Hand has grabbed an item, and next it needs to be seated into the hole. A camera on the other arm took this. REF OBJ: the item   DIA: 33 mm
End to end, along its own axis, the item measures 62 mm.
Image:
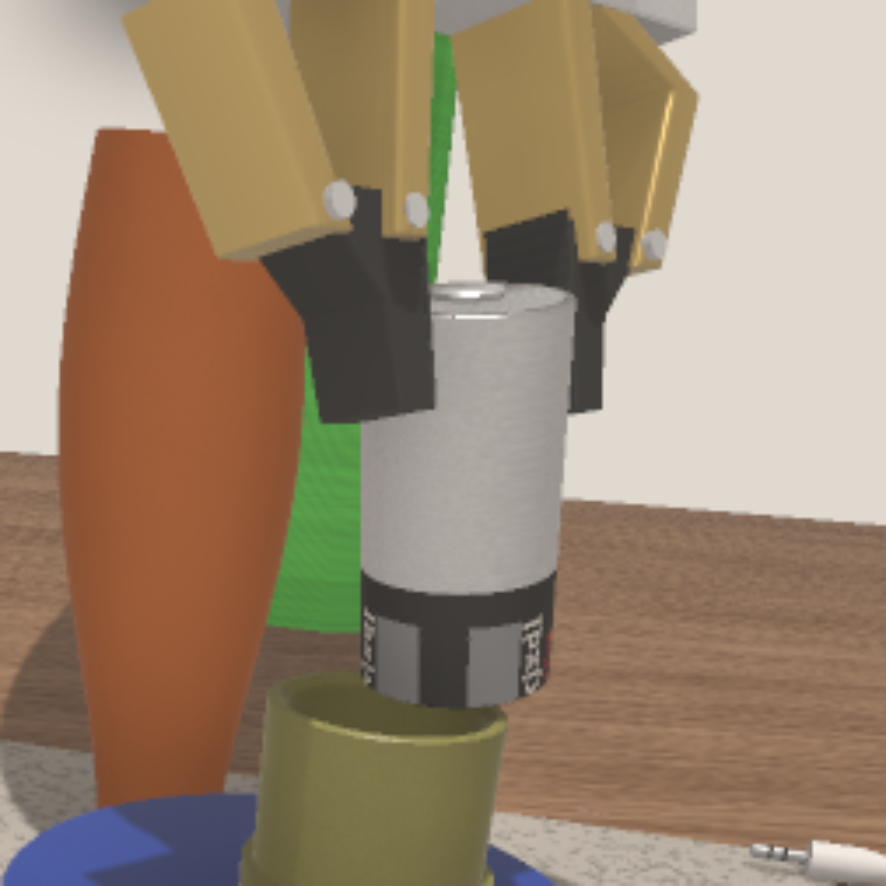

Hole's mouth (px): (387, 703)
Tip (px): (454, 673)
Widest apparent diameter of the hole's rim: 202 px
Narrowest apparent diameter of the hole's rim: 54 px
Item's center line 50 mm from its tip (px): (464, 372)
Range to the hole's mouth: 25.7 cm
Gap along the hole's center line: 4 mm
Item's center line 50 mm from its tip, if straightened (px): (498, 368)
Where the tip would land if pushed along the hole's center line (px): (451, 693)
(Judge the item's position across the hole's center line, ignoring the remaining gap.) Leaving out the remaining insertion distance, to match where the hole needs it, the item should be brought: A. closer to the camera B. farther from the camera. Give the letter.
A
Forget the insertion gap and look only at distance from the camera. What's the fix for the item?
Move it toward the camera.
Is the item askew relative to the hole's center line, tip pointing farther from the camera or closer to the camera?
Farther
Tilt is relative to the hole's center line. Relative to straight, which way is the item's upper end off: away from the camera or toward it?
Its upper end is off toward the camera.
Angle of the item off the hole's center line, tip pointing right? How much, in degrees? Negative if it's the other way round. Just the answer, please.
6
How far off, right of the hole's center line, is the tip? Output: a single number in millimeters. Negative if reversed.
11
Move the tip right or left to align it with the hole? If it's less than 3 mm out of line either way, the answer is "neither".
Left
